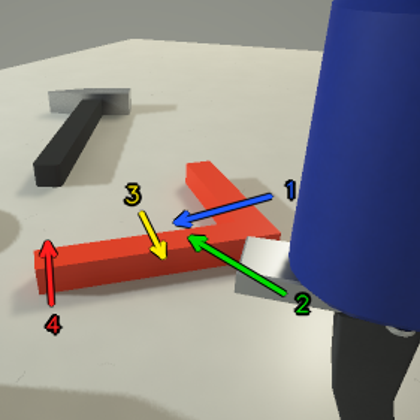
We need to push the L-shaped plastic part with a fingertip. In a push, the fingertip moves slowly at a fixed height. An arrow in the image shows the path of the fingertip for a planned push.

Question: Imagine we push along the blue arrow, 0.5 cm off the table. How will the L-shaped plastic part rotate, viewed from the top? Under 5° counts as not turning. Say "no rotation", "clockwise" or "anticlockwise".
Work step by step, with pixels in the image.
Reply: The push goes from (270, 196) to (176, 222).
In the image, it goes mostly left.
The center of mass is at (186, 228). Projected to the push's height, it's at (186, 233).
The push's line passes above the center of mass.
Pushing left, above the center of mass, turns it counterclockwise.
Answer: anticlockwise
